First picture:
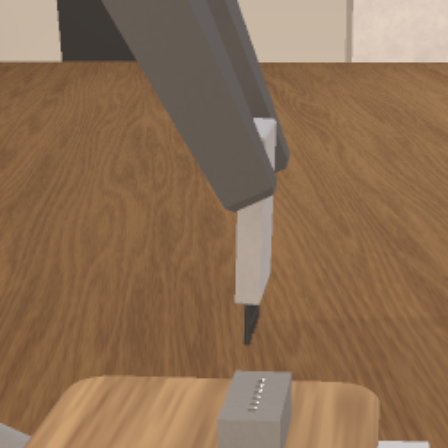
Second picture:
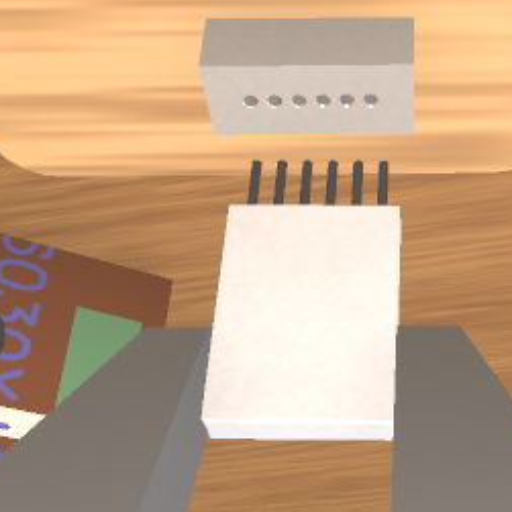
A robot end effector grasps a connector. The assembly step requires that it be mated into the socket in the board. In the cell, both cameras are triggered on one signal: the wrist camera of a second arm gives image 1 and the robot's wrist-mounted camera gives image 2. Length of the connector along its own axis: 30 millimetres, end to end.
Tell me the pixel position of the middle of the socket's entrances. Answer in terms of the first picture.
(256, 394)
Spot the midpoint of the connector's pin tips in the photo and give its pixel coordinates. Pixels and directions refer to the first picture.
(251, 330)
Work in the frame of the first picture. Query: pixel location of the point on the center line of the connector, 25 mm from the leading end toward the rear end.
(257, 162)
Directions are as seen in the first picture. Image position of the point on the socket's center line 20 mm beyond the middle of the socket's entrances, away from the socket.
(254, 267)
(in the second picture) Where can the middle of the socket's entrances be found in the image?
(310, 101)
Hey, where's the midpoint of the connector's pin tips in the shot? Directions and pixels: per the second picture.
(320, 163)
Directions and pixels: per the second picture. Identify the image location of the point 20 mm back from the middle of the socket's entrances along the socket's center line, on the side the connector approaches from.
(300, 246)
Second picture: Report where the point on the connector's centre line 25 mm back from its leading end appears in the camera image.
(303, 381)
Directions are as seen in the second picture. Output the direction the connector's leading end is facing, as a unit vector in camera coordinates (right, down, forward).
[0.01, -0.88, 0.48]
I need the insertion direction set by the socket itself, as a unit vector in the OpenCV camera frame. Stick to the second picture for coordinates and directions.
[-0.01, -0.85, 0.52]
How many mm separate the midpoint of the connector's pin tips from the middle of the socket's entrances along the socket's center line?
10 mm
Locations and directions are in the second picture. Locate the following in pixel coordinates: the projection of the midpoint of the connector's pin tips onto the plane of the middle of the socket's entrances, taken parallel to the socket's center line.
(324, 95)
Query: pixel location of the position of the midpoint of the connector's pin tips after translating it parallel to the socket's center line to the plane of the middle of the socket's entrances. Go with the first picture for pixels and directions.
(253, 391)
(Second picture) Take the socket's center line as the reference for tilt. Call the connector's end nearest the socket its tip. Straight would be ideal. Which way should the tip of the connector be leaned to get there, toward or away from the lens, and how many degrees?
Away from the lens, 3.2°
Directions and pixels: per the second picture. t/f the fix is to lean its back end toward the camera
true
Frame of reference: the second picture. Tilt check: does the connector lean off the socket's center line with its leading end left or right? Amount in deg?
right, 0.7°
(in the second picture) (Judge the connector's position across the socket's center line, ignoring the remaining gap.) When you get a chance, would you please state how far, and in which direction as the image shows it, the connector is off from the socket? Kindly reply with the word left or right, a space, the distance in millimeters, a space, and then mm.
right 1 mm
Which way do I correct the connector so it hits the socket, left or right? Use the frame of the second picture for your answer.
left
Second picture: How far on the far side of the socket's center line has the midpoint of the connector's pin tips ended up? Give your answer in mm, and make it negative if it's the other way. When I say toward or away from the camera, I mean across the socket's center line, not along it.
-1
